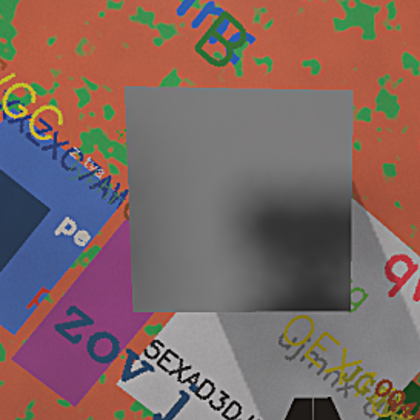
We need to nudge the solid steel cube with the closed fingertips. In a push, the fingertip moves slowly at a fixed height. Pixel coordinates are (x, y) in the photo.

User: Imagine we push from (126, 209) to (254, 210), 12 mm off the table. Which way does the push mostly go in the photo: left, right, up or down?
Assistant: right

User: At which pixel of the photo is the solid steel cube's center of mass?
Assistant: (258, 208)

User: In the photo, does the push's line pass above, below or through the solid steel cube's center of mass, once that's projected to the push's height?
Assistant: Through it

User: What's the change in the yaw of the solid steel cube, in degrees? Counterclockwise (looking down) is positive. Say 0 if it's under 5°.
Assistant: 0
